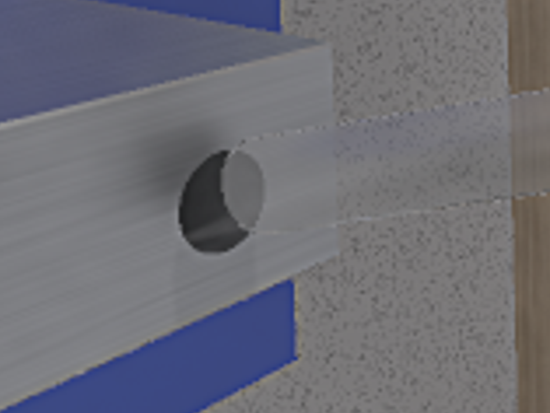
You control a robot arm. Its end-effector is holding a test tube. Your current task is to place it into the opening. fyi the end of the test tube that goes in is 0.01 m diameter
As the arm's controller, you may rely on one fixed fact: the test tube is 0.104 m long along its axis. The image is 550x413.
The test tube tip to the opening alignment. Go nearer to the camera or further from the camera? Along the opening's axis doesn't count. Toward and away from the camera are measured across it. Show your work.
Tip at x=252, y=187, opening at x=223, y=202
Gap along the axis ≈ 4.2 mm
Pushed straight in, it lands at x=219, y=180
Its miss has a component of 10.6 px nearer to the camera
Scale that way ≈ 7.52 px/mm
Offset = 10.6 / 7.52 = 1.4 mm
=> Further
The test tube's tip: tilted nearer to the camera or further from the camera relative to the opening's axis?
Nearer
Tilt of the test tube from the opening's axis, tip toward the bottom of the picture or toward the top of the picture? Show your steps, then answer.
Tip at x=252, y=187
30 mm back along its center line: x=529, y=144
If it were straight, that would be at x=504, y=243
The difference has a component of 104.2 px toward the top of the picture
At about 10.54 px/mm, that's 104.2 / 10.54 = 9.9 mm
Its tail end leans asin(9.9 / 30) = 19° that way, so its tip points toward the bottom of the picture
=> Down
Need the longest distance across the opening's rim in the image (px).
109 px
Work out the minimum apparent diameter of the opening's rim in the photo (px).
80 px
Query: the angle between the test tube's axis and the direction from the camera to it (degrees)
54 degrees
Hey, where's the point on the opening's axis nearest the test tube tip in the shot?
x=256, y=209
